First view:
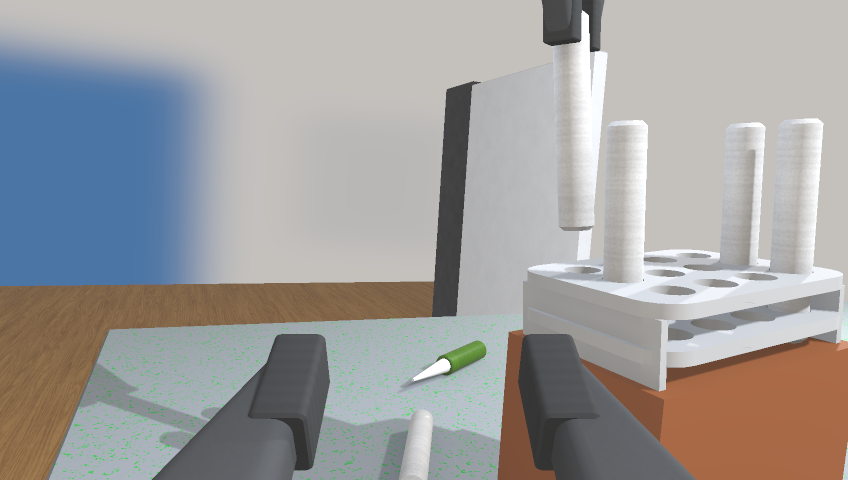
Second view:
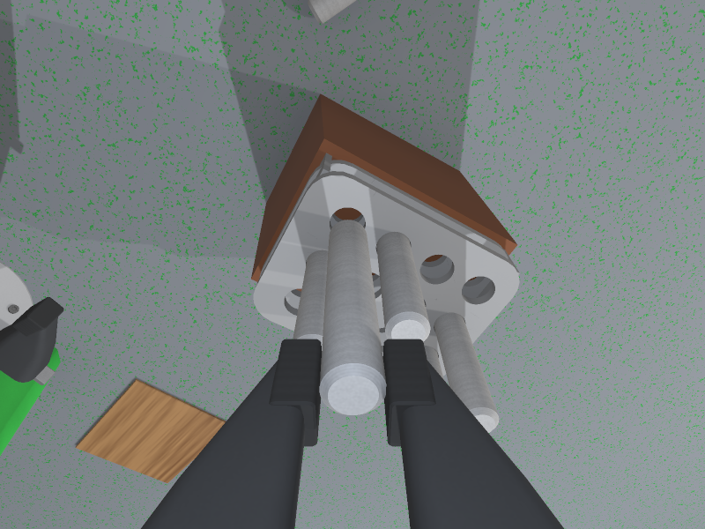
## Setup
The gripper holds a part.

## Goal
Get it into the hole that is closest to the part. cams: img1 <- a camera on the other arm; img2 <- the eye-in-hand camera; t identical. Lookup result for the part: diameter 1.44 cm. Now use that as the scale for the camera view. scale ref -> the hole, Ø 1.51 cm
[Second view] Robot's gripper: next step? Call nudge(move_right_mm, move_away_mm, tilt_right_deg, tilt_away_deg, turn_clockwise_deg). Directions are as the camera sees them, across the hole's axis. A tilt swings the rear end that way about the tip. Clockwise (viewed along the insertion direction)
nudge(-0.3, 2.7, -1, 3, 0)
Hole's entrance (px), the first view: [582, 269]
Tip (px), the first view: [576, 230]
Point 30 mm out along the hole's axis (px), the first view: [583, 197]
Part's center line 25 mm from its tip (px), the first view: [574, 169]
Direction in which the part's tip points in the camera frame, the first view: [0.05, 0.99, 0.08]
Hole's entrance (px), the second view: [347, 224]
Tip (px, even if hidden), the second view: [348, 235]
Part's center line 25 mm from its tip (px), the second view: [348, 264]
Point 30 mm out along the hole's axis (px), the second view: [346, 259]
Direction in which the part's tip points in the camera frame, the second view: [-0.02, -0.44, 0.90]
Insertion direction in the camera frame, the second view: [0.00, -0.49, 0.87]
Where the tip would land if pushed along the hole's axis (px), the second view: [348, 218]
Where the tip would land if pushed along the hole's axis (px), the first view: [575, 269]
